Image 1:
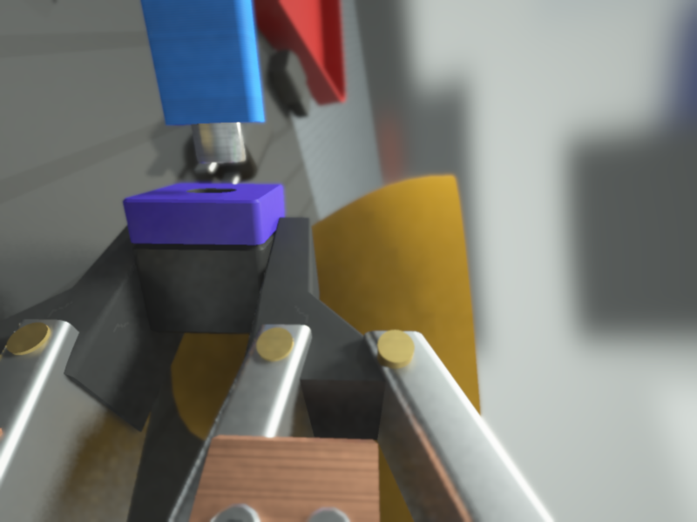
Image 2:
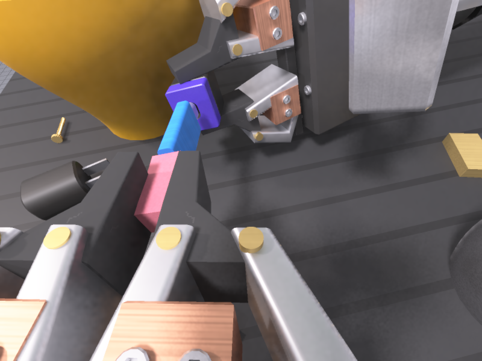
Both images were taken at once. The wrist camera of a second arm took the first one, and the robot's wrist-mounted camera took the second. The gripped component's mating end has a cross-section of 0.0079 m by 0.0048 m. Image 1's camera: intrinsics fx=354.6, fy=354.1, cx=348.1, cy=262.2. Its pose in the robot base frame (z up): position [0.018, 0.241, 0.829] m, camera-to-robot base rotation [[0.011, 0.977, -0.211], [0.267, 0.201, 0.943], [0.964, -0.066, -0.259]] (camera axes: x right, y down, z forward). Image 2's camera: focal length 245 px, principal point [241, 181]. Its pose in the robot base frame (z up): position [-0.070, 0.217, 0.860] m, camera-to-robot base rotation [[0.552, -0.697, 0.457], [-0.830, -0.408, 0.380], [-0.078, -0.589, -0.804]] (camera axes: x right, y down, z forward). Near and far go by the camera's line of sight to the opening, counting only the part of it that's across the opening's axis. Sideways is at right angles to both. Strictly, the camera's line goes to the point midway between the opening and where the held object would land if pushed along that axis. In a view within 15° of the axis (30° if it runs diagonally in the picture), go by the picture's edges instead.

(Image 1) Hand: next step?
Swing the gripped component's back end 2° right, pivoting on its tip. Shift the gripped component 2.2 mm left and 2.6 mm away from the camera. Then slide it straight in.
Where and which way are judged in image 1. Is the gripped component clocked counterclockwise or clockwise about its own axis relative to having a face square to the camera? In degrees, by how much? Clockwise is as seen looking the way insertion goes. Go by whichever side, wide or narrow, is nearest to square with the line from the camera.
21° clockwise
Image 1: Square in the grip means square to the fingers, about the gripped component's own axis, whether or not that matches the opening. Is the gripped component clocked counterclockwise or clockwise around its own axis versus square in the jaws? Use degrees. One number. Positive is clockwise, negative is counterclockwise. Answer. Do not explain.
-12
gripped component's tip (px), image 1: [222, 161]
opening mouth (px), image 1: [211, 190]
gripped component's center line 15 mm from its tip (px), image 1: [206, 59]
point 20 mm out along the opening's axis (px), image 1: [195, 61]
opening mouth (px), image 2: [193, 111]
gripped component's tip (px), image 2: [191, 110]
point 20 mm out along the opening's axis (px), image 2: [183, 136]
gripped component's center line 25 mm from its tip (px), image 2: [180, 146]
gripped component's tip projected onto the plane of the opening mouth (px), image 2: [193, 104]
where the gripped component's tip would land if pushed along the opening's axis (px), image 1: [225, 192]
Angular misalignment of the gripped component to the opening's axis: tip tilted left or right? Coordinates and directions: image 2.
left
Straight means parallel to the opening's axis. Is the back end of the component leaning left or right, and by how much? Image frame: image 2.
Right, 2°
